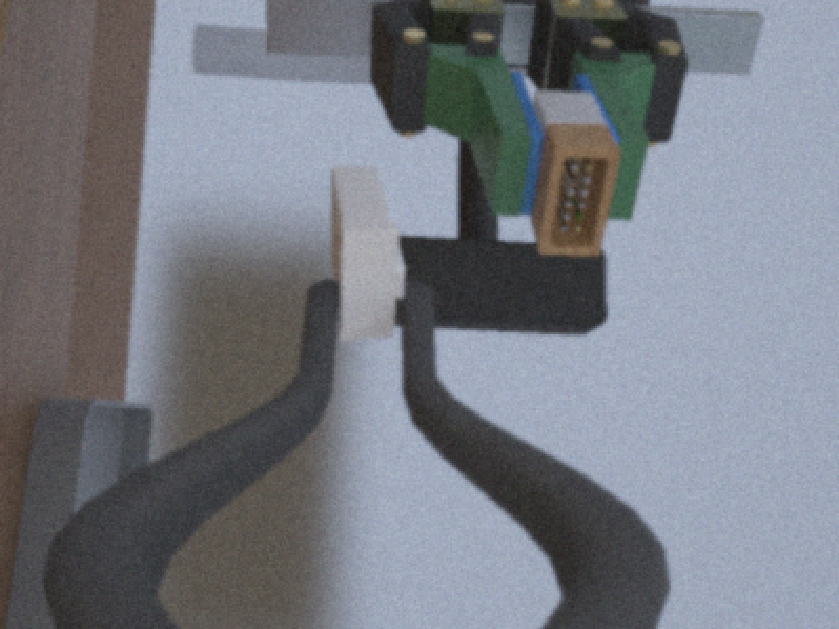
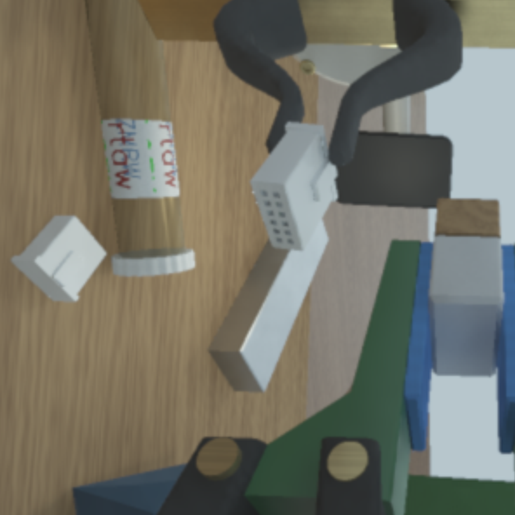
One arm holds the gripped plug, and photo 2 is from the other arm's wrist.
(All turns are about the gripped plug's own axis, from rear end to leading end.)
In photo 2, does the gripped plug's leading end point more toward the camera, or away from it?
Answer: Toward
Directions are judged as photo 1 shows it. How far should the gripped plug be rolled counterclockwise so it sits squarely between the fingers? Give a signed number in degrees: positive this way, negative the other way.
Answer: 0
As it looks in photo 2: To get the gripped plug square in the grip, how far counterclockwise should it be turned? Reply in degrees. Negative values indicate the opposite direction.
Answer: 0
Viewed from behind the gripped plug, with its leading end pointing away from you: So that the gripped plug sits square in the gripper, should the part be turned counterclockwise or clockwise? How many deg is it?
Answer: 0 deg
